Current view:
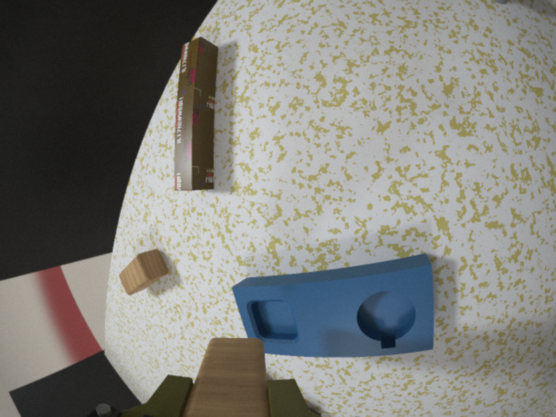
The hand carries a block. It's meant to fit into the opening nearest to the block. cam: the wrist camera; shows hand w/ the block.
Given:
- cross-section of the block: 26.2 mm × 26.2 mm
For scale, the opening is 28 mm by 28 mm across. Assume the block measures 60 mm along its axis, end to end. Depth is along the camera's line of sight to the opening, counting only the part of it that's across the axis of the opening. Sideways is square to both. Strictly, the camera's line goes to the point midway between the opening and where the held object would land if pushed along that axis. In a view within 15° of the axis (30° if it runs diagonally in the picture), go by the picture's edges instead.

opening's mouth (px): (272, 322)
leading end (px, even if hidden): (237, 359)
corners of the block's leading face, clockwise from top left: (209, 337), (262, 338), (263, 377), (214, 377)
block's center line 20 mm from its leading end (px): (234, 384)
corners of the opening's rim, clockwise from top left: (247, 302), (287, 302), (297, 342), (258, 339)
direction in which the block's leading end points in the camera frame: [-0.09, 0.04, 1.00]
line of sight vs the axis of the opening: 43°
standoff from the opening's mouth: 39 mm
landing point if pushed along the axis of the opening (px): (273, 321)
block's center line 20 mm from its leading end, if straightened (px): (212, 383)
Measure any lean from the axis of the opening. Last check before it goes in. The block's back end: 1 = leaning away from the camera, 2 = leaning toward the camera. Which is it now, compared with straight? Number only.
2
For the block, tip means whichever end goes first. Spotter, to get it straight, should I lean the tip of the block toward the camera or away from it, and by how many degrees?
Toward the camera, 26°
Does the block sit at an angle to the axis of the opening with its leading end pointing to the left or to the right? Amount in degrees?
20° left
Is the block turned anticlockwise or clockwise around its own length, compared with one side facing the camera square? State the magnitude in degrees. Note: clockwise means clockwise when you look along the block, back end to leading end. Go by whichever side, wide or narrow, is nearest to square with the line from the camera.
9° anticlockwise
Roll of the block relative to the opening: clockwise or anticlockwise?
clockwise
